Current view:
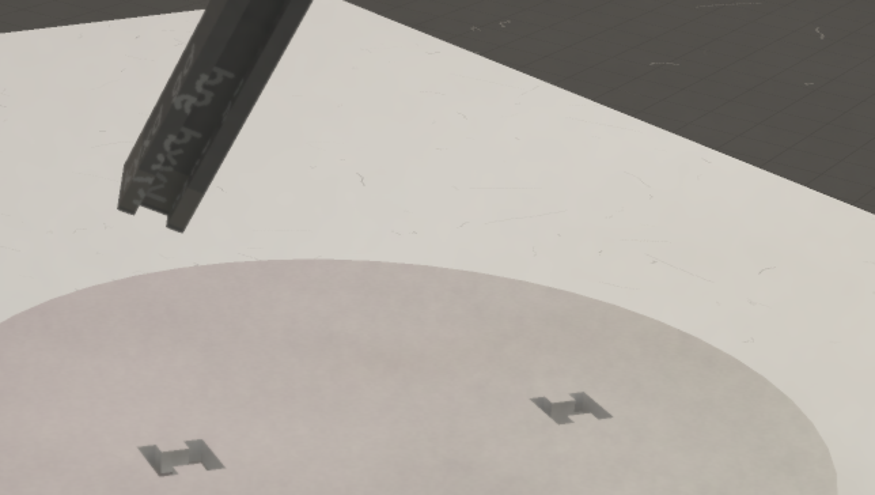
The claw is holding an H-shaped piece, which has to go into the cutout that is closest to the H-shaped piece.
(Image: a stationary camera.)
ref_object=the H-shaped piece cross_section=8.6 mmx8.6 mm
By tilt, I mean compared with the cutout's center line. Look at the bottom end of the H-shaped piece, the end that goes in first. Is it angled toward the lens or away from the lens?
away
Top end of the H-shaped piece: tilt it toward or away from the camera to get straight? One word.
away
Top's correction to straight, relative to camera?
21° away from the camera.
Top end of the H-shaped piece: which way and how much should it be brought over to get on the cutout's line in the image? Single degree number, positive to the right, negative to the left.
-20°
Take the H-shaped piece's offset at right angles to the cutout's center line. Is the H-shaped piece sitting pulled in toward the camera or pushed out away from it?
Pushed out away from the camera, 1.4 mm.
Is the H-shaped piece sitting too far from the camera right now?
Yes
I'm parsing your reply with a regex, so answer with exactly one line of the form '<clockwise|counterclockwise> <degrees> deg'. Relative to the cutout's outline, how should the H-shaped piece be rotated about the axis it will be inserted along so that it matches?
counterclockwise 19 deg
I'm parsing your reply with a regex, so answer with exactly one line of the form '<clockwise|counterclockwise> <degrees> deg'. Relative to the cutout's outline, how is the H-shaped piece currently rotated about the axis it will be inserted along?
clockwise 19 deg
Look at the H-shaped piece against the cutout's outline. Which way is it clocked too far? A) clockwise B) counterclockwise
A
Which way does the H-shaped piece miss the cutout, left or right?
left
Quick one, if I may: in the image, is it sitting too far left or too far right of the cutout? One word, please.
left
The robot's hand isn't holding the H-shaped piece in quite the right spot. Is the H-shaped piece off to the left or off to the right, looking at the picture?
It's off to the left.
